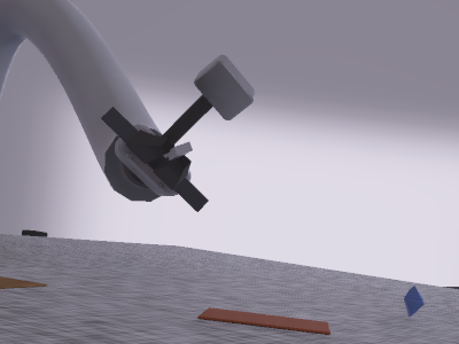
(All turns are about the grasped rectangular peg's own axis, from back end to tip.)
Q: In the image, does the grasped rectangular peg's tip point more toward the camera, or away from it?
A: toward

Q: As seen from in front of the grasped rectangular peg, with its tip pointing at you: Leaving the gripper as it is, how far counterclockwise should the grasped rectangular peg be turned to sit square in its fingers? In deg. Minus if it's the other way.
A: 25
